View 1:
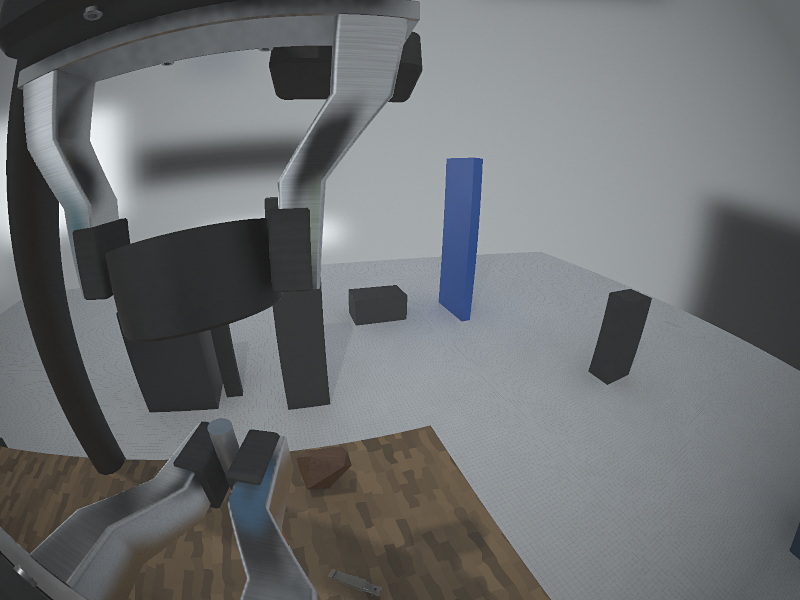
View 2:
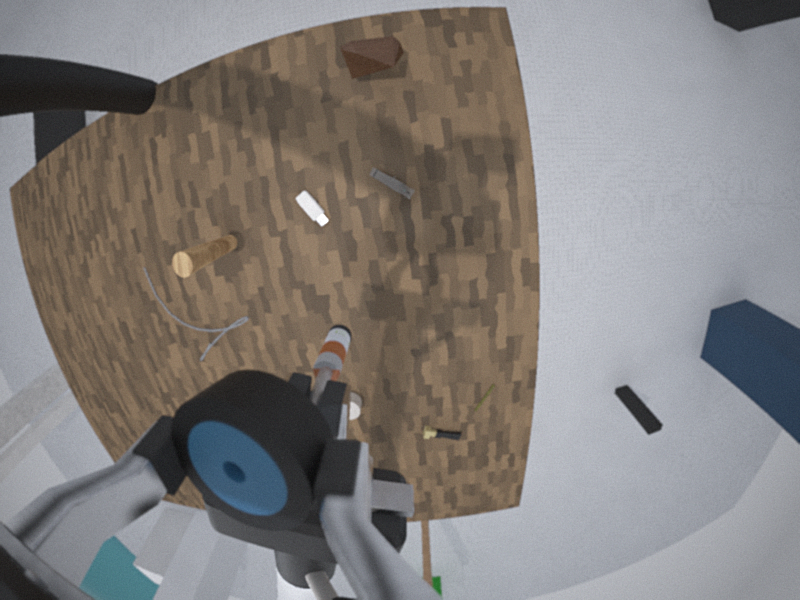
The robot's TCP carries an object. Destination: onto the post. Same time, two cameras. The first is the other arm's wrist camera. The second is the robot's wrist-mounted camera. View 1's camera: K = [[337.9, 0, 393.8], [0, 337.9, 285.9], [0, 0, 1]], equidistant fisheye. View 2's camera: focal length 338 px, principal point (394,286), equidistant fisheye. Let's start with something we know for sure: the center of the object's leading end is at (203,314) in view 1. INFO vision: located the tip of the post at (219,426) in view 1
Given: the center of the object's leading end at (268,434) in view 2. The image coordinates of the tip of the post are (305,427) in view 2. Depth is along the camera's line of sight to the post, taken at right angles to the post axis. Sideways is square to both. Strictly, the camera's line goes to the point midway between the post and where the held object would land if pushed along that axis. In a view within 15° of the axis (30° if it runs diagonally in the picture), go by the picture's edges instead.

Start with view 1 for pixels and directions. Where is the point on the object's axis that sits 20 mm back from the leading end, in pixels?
(188,241)
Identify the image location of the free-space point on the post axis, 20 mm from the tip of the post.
(200,360)
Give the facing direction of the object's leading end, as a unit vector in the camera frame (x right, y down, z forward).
[0.15, 0.97, 0.19]
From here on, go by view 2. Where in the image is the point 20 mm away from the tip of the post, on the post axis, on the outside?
(293,462)
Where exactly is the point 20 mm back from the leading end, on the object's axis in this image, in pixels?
(236,469)
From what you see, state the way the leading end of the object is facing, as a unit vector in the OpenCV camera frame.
[0.16, -0.15, 0.98]
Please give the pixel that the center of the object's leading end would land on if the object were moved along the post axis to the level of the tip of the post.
(289,392)
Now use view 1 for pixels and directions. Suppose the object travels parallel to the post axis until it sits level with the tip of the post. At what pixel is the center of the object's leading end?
(220,388)
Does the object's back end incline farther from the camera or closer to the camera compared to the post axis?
Farther
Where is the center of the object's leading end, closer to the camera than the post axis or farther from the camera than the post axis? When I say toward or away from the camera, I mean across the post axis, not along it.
Farther
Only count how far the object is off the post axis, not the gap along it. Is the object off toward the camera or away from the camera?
away from the camera
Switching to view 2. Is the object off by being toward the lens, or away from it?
Toward the lens, 13.8 mm.
